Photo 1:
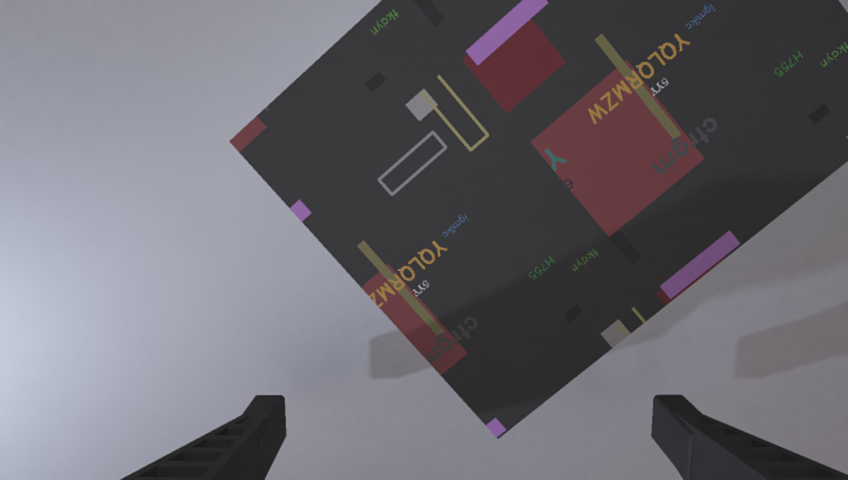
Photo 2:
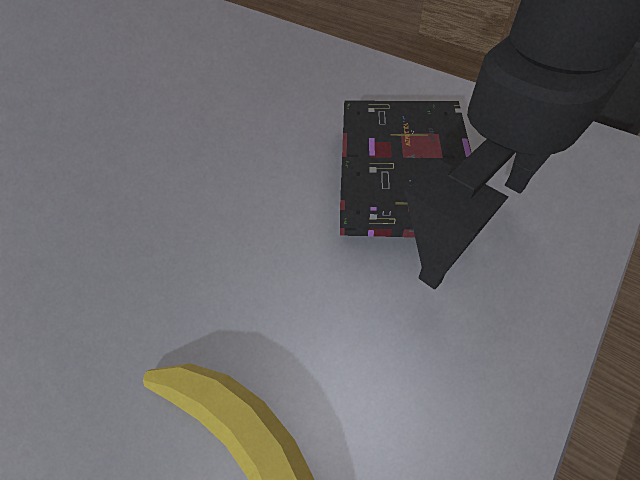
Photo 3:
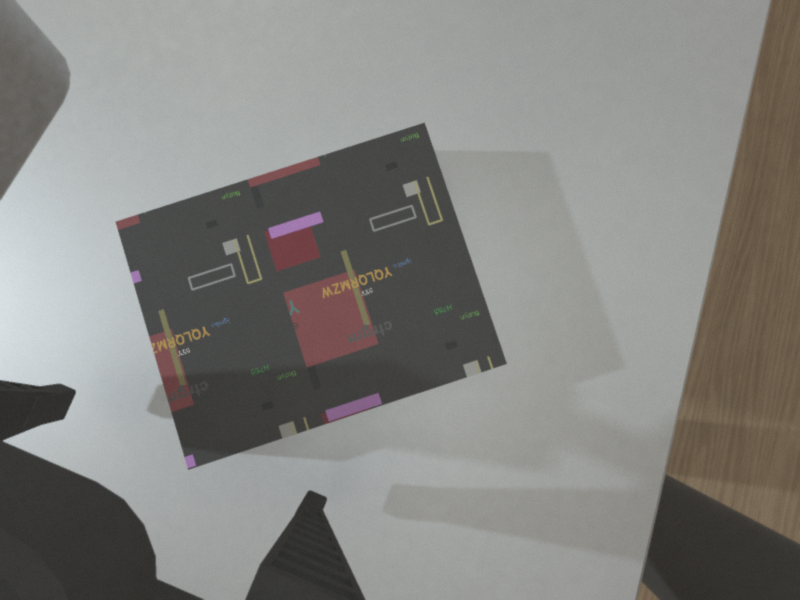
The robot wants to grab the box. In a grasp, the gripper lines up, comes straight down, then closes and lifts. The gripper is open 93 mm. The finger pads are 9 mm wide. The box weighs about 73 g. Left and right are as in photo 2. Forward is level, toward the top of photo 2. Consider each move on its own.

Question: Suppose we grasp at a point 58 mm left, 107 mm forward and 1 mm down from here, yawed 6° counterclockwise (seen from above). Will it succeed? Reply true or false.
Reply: false

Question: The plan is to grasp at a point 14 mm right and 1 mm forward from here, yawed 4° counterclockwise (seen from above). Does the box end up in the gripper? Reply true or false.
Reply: false

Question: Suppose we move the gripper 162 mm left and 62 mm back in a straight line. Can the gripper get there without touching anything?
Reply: No.

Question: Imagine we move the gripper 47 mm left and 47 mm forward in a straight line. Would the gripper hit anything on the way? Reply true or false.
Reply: true

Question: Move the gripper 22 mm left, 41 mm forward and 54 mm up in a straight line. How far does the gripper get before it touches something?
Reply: All the way
